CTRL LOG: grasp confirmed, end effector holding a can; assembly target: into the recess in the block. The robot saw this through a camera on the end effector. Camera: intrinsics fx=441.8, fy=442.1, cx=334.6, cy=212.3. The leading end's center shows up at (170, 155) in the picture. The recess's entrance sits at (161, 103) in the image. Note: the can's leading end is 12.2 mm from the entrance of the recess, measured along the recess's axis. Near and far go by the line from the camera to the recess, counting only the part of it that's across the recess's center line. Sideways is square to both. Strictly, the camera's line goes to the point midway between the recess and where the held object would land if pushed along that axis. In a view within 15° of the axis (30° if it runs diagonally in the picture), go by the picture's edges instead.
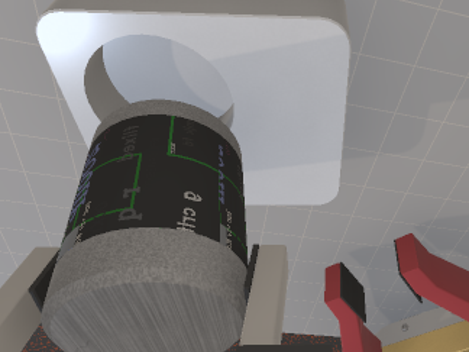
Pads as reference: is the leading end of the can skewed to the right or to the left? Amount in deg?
9 degrees left
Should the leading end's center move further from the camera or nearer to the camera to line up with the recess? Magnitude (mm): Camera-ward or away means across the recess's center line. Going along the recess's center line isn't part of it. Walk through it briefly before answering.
Leading end at (170, 155), recess at (161, 103)
Gap along the axis ≈ 12.2 mm
Pushed straight in, it lands at (178, 131)
Its miss has a component of 20.3 px further from the camera
Scale that way ≈ 2.45 px/mm
Offset = 20.3 / 2.45 = 8.3 mm
Answer: 8.3 mm nearer
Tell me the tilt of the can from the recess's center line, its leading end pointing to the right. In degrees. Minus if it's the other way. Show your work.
Leading end at (170, 155)
50 mm back along its center line: (156, 293)
If it were straight, that would be at (127, 296)
The difference has a component of 26.6 px to the right
At about 4.55 px/mm, that's 26.6 / 4.55 = 5.8 mm
Its rear end leans asin(5.8 / 50) = 7° that way, so its leading end points to the left
Answer: -7
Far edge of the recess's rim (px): (146, 151)
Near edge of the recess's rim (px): (180, 43)
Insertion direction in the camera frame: [-0.04, -0.74, 0.67]
